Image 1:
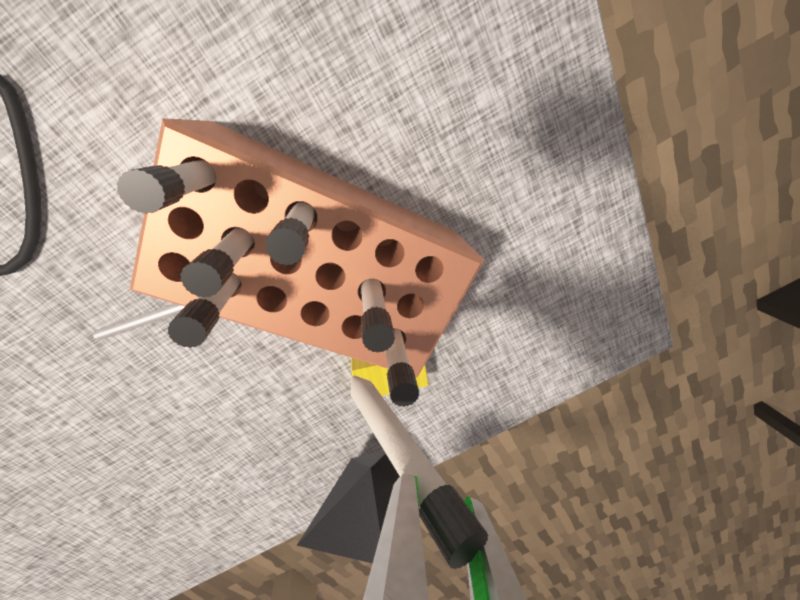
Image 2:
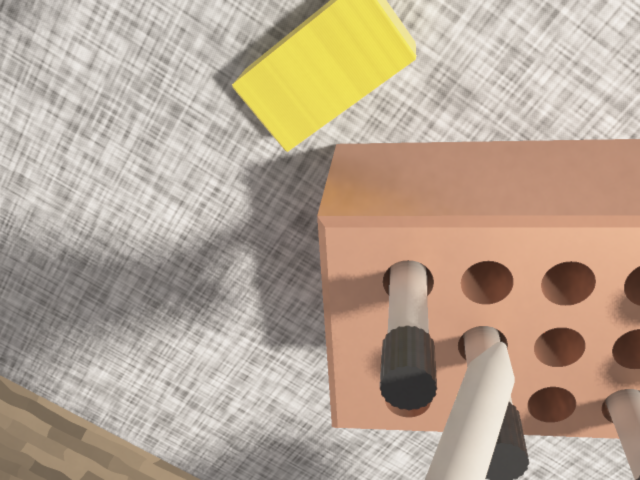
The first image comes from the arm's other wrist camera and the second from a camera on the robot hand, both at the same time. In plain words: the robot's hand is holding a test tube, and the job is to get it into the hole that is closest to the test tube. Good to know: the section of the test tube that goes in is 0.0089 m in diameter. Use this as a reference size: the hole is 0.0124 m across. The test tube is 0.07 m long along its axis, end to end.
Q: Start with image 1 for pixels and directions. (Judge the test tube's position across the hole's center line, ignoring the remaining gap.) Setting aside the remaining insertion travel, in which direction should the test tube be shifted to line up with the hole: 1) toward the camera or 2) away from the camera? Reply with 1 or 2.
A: 1
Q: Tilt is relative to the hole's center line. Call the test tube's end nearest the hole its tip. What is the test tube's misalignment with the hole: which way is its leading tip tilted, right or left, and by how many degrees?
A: Left, 21.0 degrees
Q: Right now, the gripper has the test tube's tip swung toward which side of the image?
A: Left
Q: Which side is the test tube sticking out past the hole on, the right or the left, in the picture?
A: left
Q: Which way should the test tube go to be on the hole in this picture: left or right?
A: right
